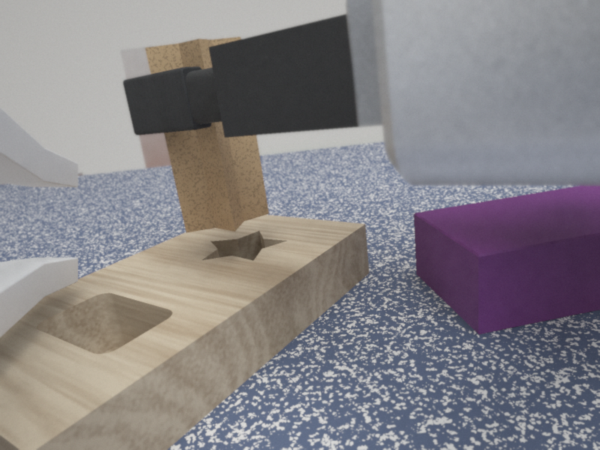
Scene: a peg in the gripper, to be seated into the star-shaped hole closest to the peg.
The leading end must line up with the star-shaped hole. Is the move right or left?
Right

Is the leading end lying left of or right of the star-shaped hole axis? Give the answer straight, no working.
Left
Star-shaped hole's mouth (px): (242, 246)
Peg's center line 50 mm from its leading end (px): (201, 91)
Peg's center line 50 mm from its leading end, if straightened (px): (203, 91)
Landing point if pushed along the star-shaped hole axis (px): (231, 248)
